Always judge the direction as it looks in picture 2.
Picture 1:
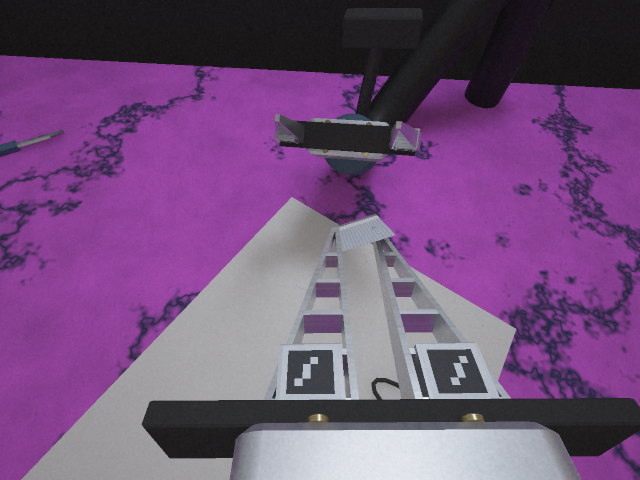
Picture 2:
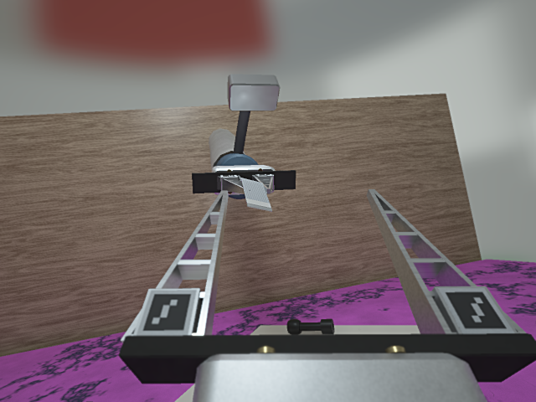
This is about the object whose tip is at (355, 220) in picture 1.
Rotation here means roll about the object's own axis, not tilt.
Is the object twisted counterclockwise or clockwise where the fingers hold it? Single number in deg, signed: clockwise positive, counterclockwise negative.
18
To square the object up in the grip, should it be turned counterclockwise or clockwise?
counterclockwise
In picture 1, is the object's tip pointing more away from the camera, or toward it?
away
